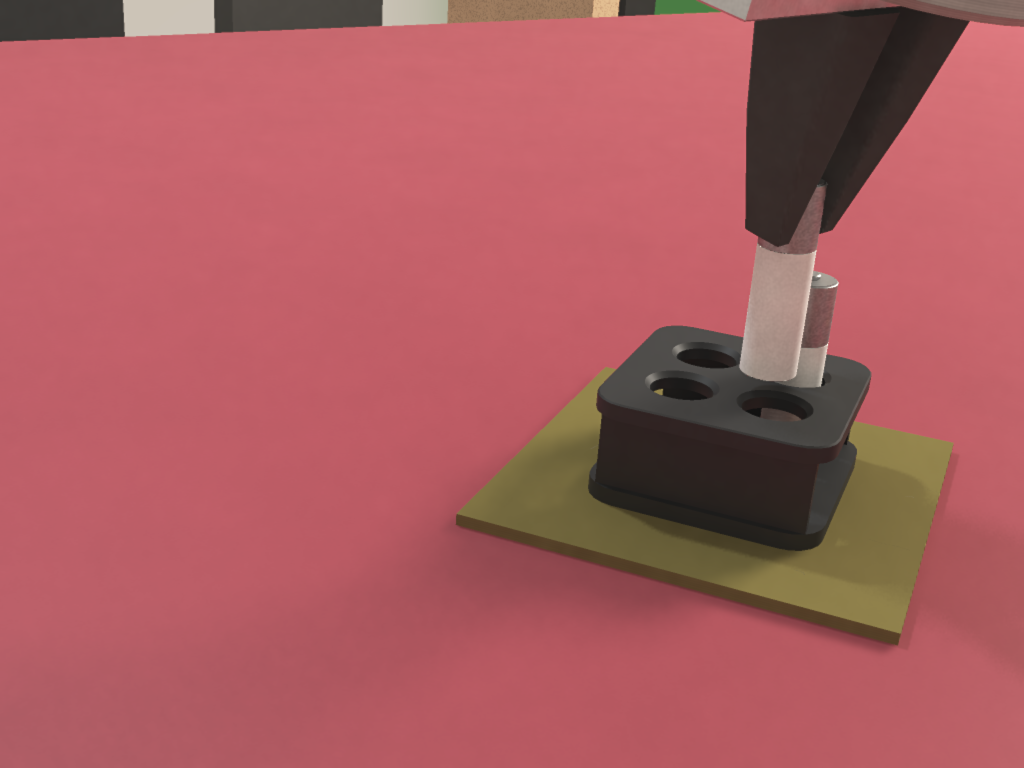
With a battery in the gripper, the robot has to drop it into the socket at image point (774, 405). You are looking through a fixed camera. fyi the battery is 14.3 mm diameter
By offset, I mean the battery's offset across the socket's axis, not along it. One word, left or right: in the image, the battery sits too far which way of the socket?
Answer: left
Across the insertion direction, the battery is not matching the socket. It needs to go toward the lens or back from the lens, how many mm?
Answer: Toward the lens, 8.2 mm.
